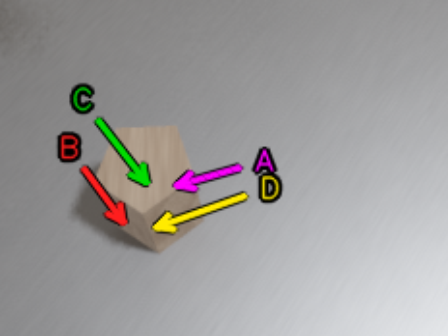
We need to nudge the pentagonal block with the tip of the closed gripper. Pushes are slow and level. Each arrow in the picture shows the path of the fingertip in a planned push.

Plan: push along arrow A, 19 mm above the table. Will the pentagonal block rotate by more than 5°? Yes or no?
No
